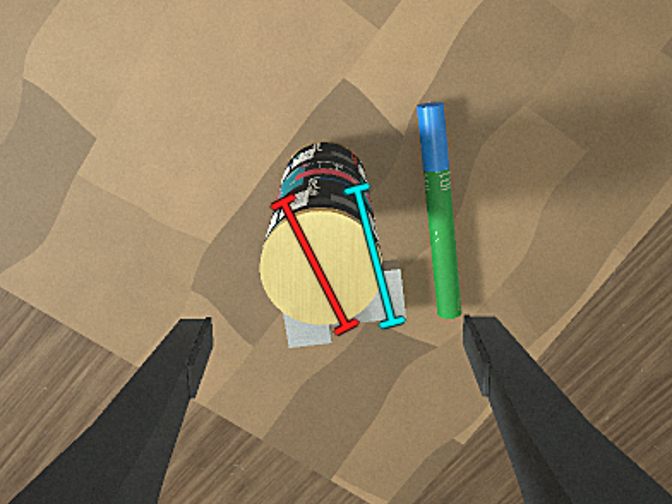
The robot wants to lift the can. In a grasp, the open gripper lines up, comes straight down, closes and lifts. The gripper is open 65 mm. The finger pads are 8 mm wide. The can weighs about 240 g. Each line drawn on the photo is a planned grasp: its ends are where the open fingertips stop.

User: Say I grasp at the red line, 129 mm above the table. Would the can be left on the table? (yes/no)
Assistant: no
